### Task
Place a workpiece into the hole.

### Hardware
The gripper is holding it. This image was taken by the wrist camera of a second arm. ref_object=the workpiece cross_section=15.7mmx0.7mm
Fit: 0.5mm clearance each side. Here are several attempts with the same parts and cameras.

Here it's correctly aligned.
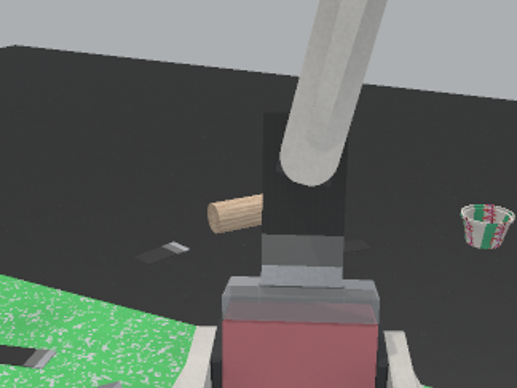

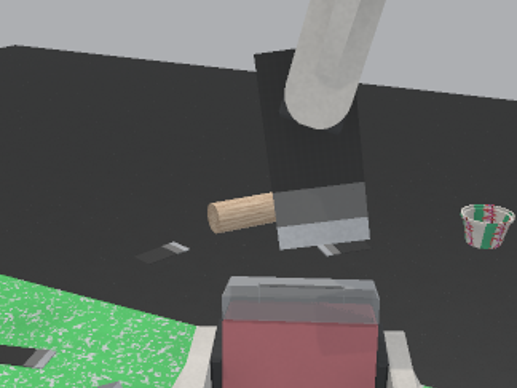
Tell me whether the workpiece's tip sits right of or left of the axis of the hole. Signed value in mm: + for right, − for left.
4.1
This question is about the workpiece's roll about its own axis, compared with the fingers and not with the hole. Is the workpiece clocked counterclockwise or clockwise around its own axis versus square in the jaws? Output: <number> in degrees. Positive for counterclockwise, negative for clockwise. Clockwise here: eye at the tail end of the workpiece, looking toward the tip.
0
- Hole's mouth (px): (301, 286)
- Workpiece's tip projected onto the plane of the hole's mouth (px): (322, 304)

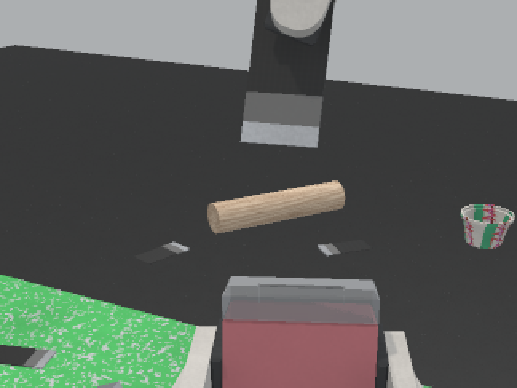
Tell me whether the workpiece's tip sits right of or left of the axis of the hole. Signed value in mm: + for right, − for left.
-5.2
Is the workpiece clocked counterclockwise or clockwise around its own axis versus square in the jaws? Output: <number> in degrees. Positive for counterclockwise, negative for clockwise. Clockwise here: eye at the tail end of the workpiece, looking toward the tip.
-12
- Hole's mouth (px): (301, 286)
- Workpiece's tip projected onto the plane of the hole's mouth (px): (276, 272)

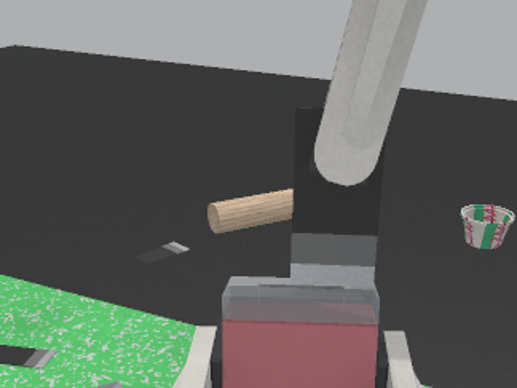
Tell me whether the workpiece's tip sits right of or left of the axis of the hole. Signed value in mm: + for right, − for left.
5.8
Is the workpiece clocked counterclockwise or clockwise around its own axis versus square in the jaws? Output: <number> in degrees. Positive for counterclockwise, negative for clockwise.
0
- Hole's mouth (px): (301, 286)
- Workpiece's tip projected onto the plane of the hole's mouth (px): (331, 292)

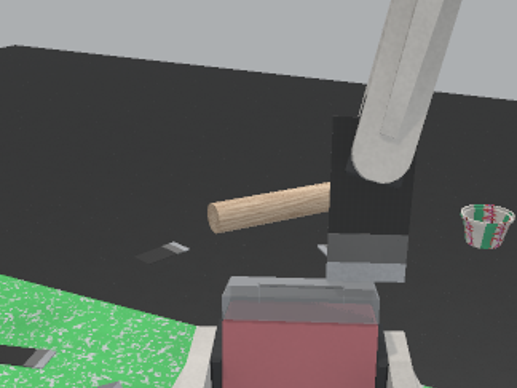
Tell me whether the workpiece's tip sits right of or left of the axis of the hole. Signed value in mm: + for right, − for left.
12.6
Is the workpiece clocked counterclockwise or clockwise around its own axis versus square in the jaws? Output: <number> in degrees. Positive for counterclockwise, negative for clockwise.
0
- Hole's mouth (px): (301, 286)
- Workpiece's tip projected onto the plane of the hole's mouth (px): (364, 281)

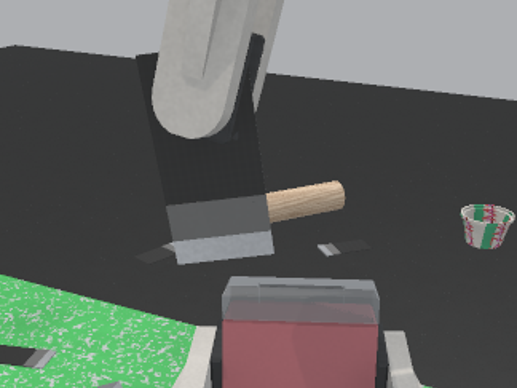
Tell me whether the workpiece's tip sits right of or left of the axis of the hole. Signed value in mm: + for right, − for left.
-13.4
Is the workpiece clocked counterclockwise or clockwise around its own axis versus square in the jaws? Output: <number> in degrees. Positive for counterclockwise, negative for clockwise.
13
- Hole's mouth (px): (301, 286)
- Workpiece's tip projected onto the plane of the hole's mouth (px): (226, 318)

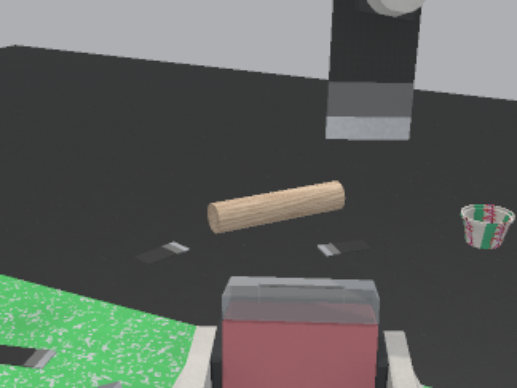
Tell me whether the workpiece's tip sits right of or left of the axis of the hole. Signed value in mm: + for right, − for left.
11.4
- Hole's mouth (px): (301, 286)
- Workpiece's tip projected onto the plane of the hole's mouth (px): (359, 287)

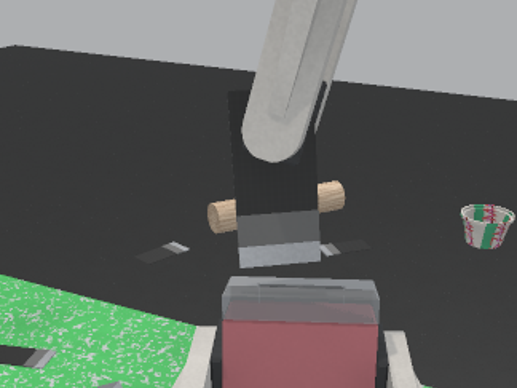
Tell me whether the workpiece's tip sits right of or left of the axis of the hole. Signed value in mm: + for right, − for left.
-4.2
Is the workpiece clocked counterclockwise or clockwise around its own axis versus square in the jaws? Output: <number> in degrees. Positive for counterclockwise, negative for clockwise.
20
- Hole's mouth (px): (301, 286)
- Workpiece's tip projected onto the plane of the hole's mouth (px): (280, 286)
